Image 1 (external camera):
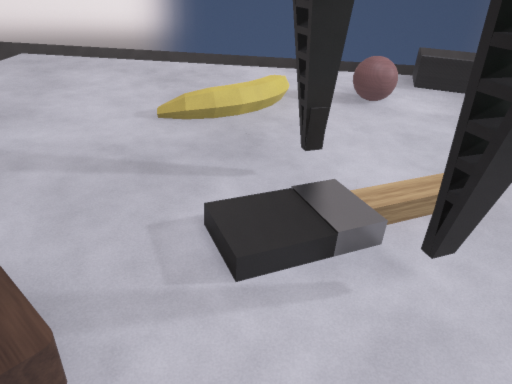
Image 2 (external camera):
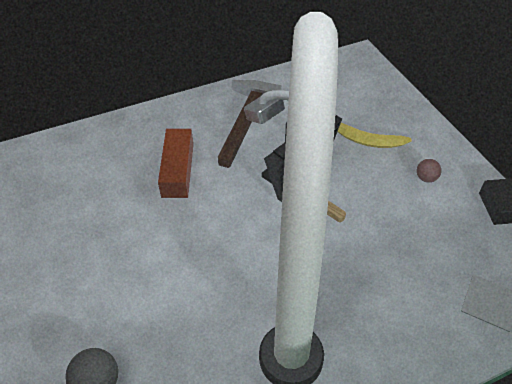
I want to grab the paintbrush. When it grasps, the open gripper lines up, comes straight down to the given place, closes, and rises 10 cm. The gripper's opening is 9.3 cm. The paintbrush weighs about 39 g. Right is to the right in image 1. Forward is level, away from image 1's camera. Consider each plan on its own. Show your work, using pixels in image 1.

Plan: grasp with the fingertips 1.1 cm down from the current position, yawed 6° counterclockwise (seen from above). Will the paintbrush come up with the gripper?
Open fingertips: (304, 168) and (431, 266)
Their height above the table: 0.6 cm
Way in: clear.
The fingers overlap it by 0.7 cm from their tips.
Width at the pads: 4.0 cm
Once gripped, the pads press on it head-on.
Weight: about 39 g
Center of mass: (354, 210), 0.1 cm horizontally from the middle of where it's gripped
The pads can hold that.
Answer: Yes

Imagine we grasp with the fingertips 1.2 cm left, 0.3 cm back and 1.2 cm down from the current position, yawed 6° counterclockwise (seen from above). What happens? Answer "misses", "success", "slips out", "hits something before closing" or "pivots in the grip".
Open fingertips: (283, 171) and (404, 271)
Their height above the table: 0.6 cm
Way in: clear.
The fingers overlap it by 0.7 cm from their tips.
Width at the pads: 4.1 cm
Once gripped, the pads press on it head-on.
Weight: about 39 g
Center of mass: (354, 210), 1.0 cm horizontally from the middle of where it's gripped
The pads can hold that.
Answer: success

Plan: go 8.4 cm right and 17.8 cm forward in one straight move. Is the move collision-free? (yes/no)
Path of the gripper's tip: (360, 188) to (407, 95)
Height above the table: 1.7 cm to 1.7 cm
After 16.5 cm, a finger hits the ball at (371, 75).
Answer: no

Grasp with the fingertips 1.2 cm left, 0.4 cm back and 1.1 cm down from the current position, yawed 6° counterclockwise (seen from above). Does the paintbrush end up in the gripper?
Open fingertips: (284, 170) and (406, 271)
Their height above the table: 0.7 cm
Way in: clear.
The fingers overlap it by 0.6 cm from their tips.
Width at the pads: 4.1 cm
Once gripped, the pads press on it head-on.
Weight: about 39 g
Center of mass: (354, 210), 1.1 cm horizontally from the middle of where it's gripped
The pads can hold that.
Answer: Yes

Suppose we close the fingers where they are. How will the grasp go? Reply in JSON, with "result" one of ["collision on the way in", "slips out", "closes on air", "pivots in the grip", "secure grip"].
Open fingertips: (314, 150) and (431, 246)
Their height above the table: 1.7 cm
Way in: clear.
Between the pads: nothing. They close 0.4 cm short of it.
Answer: {"result": "closes on air"}
